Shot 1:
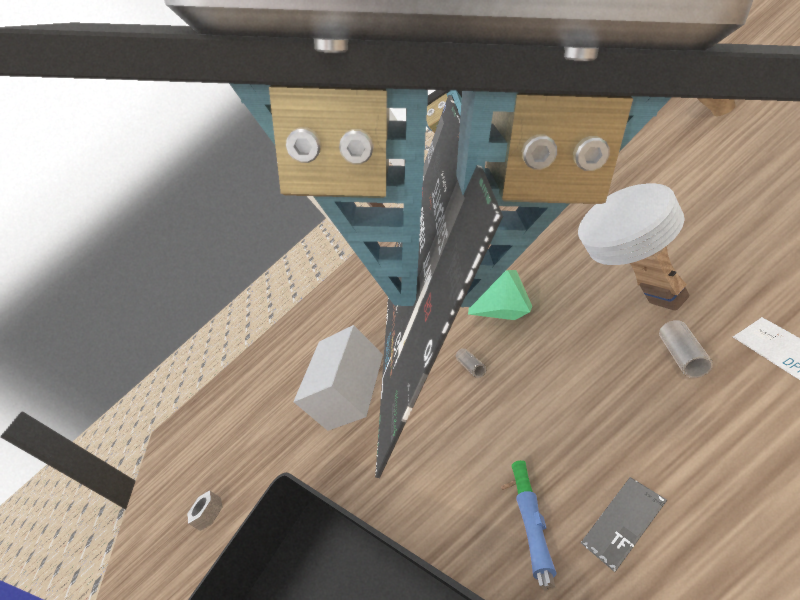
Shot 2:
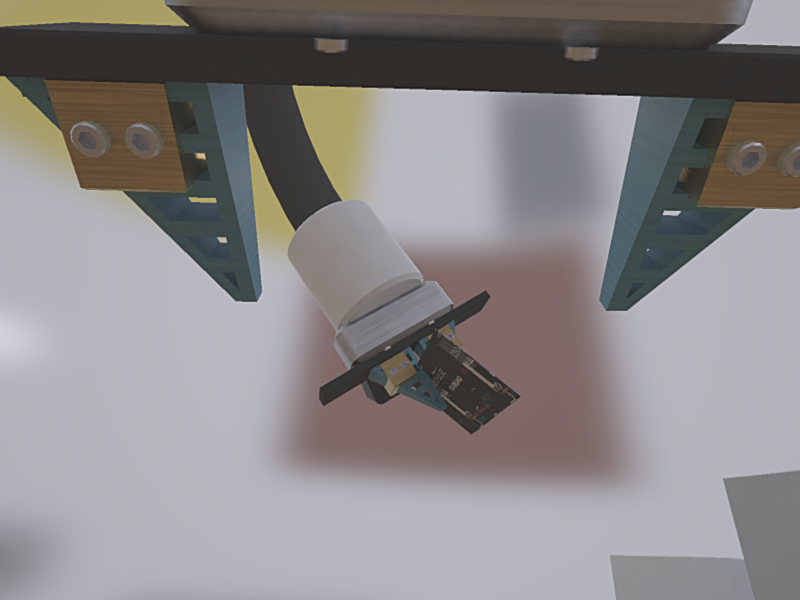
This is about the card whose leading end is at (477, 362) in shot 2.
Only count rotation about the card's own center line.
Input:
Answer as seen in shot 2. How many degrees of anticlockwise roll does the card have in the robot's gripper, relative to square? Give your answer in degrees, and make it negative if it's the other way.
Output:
16.5
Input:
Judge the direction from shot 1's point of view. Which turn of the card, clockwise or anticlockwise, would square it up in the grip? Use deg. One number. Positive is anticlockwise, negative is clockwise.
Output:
16.5
